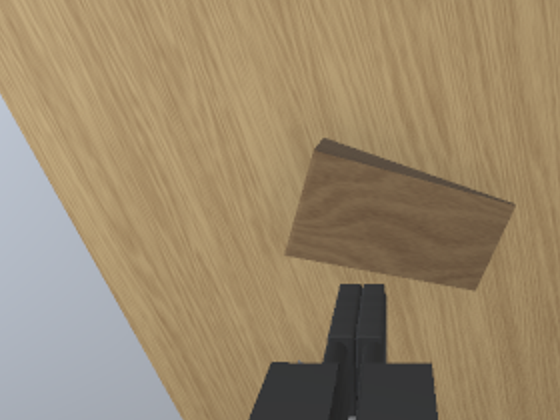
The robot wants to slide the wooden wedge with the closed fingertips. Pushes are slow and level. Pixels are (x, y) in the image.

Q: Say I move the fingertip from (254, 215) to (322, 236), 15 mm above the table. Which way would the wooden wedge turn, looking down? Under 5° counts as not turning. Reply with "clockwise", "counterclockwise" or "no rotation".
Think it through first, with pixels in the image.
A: In the image, it goes mostly right.
The center of mass is at (377, 216).
The push's line passes below the center of mass.
Pushing right, below the center of mass, turns it counterclockwise.
Answer: counterclockwise
